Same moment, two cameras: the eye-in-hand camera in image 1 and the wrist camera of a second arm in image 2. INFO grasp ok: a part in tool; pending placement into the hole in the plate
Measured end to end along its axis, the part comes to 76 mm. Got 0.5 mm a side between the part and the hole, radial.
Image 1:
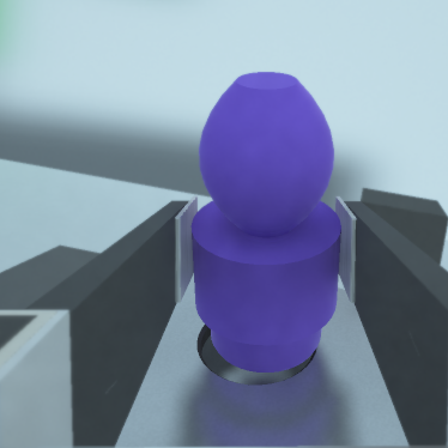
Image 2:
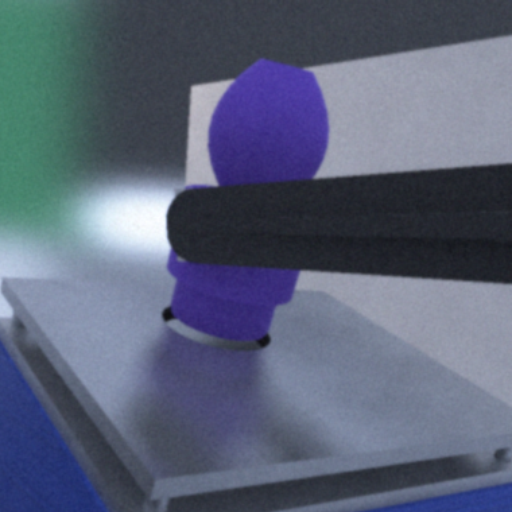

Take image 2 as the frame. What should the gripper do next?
Shift the part 3 mm towards the camera. Then guide it straight in.
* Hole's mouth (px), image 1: [257, 340]
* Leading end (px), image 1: [266, 334]
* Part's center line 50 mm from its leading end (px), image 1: [266, 178]
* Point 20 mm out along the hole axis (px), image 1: [257, 282]
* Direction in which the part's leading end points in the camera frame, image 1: [-0.01, 0.91, 0.40]
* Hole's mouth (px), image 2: [216, 325]
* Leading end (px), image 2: [219, 319]
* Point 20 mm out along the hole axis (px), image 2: [232, 265]
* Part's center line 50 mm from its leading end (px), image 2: [261, 160]
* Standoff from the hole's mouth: 1 mm
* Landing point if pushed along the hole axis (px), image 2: [218, 323]
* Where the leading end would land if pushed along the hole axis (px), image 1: [266, 337]
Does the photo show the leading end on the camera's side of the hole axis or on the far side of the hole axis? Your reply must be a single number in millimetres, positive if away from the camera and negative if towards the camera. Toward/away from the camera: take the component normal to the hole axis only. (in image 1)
1
